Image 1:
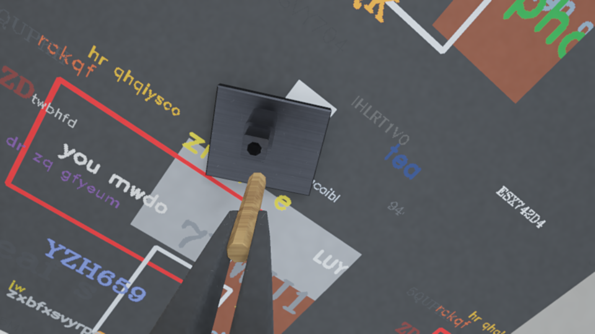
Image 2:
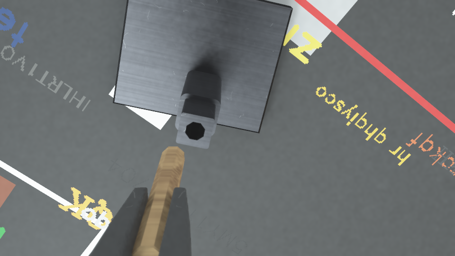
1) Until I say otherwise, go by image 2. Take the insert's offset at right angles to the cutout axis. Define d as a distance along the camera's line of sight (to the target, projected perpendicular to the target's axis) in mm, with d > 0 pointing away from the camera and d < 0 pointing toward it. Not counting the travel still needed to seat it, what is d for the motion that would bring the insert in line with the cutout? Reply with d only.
2.6
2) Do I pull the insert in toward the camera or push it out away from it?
Push it out away from the camera, 2.6 mm.
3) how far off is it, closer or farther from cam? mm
closer, 2.6 mm
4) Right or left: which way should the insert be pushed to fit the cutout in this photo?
It should be pushed to the right.
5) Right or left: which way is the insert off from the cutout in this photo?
It's off to the left.
